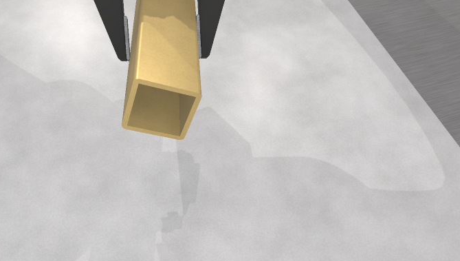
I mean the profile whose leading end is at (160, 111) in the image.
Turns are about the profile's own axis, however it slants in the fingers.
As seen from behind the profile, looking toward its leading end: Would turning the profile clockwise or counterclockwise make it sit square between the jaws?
Clockwise
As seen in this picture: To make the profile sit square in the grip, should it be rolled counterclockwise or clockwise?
Counterclockwise
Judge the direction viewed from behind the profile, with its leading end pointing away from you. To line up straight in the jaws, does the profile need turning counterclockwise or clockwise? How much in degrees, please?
Clockwise, 17 deg
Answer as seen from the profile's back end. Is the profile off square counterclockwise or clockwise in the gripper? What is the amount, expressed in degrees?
Counterclockwise, 17 deg
